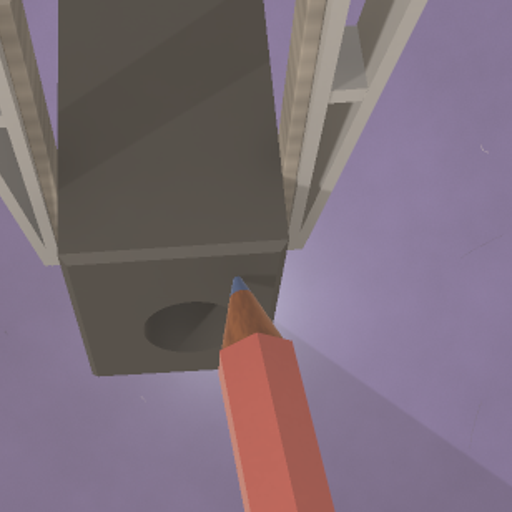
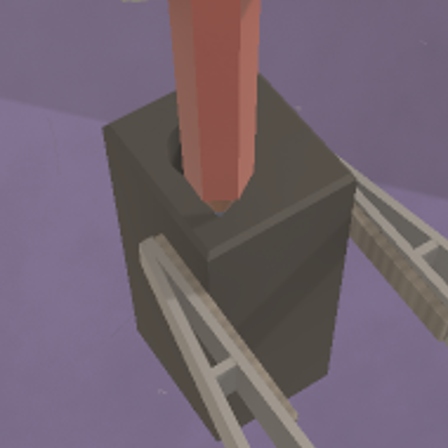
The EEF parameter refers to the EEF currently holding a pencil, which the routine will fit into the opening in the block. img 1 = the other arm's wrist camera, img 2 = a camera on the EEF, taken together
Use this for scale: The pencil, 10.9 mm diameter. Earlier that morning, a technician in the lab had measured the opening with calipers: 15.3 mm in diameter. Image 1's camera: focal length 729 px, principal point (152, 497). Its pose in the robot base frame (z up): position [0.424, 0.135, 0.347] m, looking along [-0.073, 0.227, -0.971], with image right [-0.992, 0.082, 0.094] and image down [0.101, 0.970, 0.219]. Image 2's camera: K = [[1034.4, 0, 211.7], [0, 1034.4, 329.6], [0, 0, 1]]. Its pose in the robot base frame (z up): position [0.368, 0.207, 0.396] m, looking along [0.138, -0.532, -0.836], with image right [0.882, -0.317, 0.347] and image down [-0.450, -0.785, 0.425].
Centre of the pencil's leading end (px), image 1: (237, 279)
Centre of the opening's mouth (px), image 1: (191, 328)
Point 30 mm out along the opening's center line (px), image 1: (202, 510)
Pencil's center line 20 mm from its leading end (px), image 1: (262, 396)
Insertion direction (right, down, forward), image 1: [-0.04, -0.95, 0.30]
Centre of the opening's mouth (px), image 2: (209, 147)
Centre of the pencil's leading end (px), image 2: (219, 213)
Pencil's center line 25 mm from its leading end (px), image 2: (217, 136)
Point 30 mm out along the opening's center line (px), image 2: (204, 17)
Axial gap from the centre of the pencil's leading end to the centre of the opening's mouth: 0.2 mm
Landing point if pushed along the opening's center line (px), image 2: (219, 214)
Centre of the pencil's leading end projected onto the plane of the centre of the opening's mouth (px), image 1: (237, 277)
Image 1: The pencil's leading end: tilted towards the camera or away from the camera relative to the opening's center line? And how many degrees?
Away, 8°
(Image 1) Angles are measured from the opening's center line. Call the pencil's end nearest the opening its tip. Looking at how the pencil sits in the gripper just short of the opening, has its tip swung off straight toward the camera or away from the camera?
Its tip has swung 8° away from the camera.
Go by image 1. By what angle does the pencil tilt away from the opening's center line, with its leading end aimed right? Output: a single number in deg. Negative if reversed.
-6
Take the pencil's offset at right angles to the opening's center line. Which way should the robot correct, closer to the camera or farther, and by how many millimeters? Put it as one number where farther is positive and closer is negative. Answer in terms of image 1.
+12.8 mm
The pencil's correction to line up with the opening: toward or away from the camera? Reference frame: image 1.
Away
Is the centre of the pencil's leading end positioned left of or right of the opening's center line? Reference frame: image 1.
Right
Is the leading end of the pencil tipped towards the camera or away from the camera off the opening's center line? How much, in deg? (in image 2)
Away, 10°
